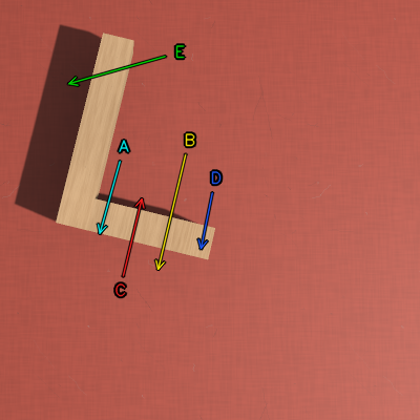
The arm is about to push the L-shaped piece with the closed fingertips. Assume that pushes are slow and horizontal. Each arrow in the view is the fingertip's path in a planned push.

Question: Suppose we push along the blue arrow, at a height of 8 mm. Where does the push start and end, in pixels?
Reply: From [212, 192] to [201, 248]

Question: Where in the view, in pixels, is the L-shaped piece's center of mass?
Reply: [116, 170]

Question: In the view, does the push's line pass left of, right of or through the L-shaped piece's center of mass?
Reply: Right of it

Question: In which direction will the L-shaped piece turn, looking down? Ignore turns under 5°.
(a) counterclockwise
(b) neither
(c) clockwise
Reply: c
